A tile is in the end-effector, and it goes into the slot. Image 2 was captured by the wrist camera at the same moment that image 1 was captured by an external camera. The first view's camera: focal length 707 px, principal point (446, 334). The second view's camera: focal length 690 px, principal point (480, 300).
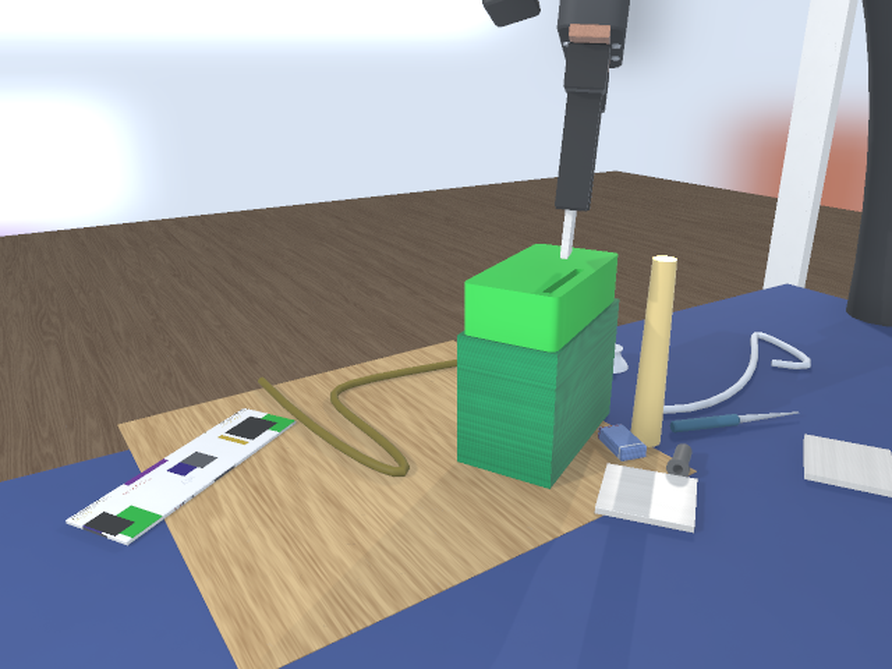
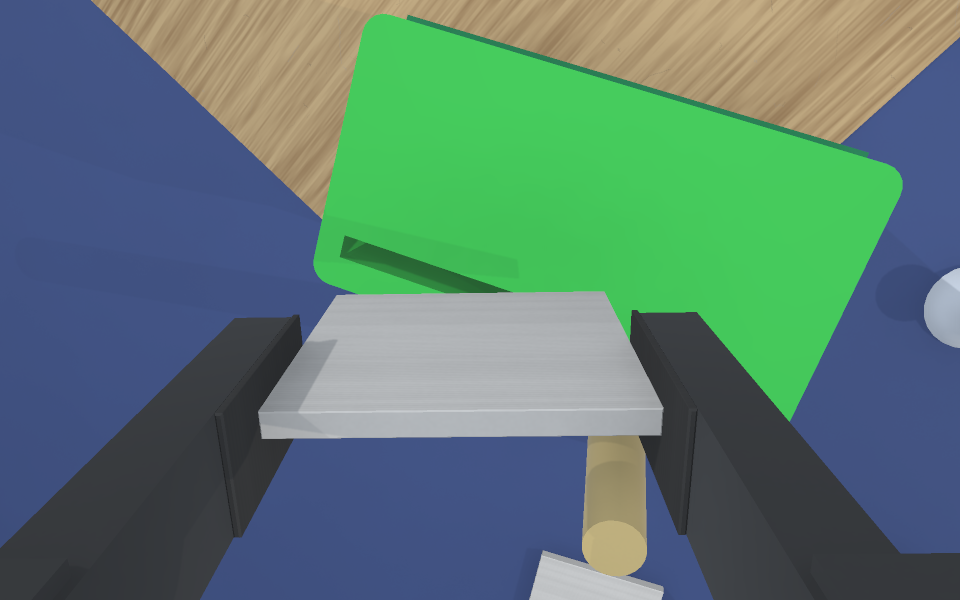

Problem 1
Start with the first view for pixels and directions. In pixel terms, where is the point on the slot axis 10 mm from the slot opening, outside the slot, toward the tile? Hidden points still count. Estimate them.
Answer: (565, 264)
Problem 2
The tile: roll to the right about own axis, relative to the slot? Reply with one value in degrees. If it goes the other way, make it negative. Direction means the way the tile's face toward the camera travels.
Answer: 17.1
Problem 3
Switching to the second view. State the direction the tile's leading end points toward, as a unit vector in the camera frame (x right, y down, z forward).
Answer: [0.01, -0.32, 0.95]
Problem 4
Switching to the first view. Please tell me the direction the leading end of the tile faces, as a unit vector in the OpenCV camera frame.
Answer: [-0.08, 0.98, 0.20]
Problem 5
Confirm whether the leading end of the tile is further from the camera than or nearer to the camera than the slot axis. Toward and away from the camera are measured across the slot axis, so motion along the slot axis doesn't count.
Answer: further
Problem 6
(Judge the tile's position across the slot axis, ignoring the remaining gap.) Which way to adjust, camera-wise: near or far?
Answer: Near.
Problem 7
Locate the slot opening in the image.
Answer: (564, 280)
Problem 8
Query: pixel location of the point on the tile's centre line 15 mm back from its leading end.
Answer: (568, 230)
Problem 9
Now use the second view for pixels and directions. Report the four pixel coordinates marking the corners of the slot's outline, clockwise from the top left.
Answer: (344, 235), (577, 314), (570, 335), (339, 257)
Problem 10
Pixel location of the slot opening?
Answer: (455, 284)
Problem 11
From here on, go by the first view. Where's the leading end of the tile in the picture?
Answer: (566, 255)
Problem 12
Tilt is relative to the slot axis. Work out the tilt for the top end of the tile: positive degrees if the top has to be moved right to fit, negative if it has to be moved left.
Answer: -3.4°
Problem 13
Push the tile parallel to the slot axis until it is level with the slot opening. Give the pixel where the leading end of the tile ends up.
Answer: (564, 277)
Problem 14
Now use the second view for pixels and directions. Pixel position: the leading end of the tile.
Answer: (470, 302)
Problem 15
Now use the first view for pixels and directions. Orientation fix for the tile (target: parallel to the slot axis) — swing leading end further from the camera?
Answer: yes
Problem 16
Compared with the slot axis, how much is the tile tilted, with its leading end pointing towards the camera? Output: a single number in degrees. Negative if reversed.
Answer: 10.3
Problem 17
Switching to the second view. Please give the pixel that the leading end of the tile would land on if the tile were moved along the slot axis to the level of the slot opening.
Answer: (483, 285)
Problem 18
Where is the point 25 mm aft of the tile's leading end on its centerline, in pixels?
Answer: (466, 347)
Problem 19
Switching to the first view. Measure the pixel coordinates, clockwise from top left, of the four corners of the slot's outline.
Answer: (541, 292), (576, 268), (584, 269), (550, 293)
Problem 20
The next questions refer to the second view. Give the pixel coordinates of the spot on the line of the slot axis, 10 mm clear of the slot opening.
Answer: (445, 296)
